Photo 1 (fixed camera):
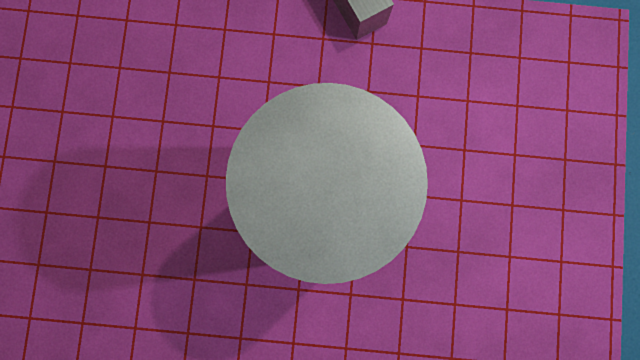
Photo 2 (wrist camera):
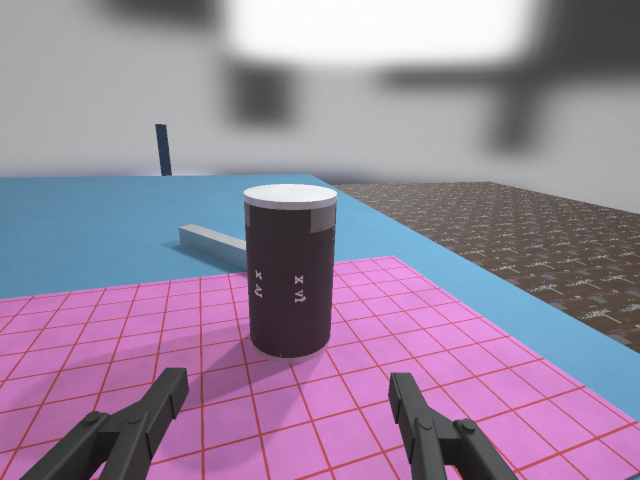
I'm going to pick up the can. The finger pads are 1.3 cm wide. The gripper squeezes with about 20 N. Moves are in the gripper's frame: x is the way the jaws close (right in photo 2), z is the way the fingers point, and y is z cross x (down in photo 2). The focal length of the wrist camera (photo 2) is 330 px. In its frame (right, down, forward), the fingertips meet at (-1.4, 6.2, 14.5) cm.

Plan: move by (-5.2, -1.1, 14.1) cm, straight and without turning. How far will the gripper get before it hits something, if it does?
About 9.9 cm

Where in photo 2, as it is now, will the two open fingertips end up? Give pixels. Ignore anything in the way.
(187, 243) and (293, 246)

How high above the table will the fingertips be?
7.2 cm

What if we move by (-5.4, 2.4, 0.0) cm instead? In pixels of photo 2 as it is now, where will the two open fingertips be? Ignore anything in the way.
(74, 419) and (267, 423)

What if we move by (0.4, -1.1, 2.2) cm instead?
(209, 329) and (389, 333)

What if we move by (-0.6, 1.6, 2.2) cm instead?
(195, 373) and (366, 377)

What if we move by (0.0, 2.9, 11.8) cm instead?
(246, 302) and (356, 304)
